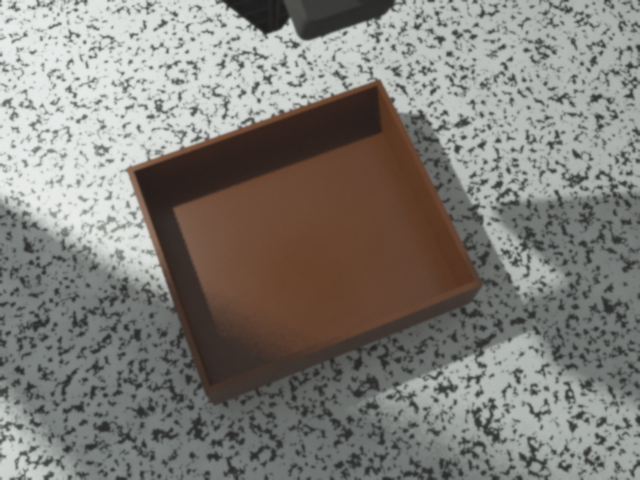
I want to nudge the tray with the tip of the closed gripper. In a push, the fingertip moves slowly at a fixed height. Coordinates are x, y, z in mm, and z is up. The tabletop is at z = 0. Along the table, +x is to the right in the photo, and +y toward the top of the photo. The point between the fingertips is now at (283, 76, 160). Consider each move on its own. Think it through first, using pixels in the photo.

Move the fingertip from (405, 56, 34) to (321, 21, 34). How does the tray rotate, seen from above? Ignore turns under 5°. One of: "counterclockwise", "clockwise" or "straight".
Center of mass: (300, 240)
Path: (462, 167) to (336, 214)
Looking along the push, its line passes 1 mm right of the center of mass.
That leaves almost no lever to turn it.
Answer: straight

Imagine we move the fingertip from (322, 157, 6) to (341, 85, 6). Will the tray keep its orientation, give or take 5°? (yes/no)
Center of mass: (300, 240)
Path: (336, 60) to (362, 147)
Looking along the push, its line passes 60 mm left of the center of mass.
Pushing on the left turns it clockwise.
Answer: no

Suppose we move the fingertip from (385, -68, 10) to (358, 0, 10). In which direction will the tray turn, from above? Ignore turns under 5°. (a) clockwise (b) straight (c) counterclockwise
Center of mass: (300, 240)
Path: (437, 358) to (391, 258)
Looking along the push, its line passes 52 mm right of the center of mass.
Pushing on the right turns it counterclockwise.
Answer: c
